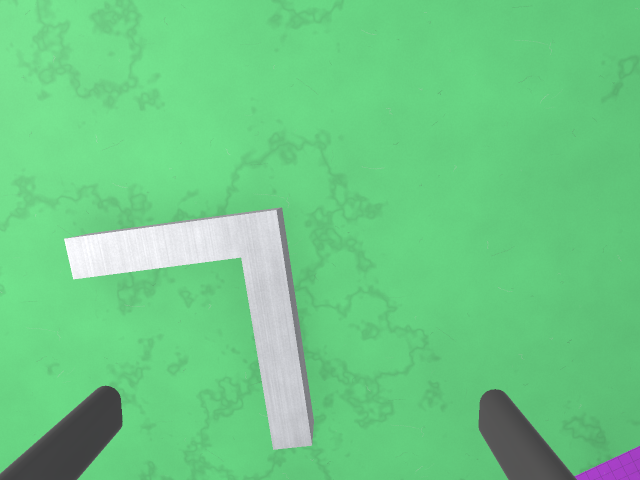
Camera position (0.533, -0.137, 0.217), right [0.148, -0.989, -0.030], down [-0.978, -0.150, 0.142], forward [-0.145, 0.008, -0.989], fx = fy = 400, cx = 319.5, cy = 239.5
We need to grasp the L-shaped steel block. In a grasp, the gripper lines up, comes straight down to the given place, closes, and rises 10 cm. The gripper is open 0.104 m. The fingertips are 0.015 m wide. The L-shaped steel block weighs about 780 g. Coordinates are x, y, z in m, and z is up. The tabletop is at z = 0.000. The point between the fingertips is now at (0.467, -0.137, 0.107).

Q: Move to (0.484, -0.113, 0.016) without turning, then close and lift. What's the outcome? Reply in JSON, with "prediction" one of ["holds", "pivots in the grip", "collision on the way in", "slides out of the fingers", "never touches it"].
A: {"prediction": "collision on the way in"}

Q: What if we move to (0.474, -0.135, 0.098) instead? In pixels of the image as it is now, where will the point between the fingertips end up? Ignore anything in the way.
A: (297, 369)

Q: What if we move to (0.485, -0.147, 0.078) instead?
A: (337, 319)

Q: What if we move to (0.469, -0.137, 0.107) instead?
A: (299, 402)

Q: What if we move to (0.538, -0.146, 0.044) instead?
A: (354, 174)
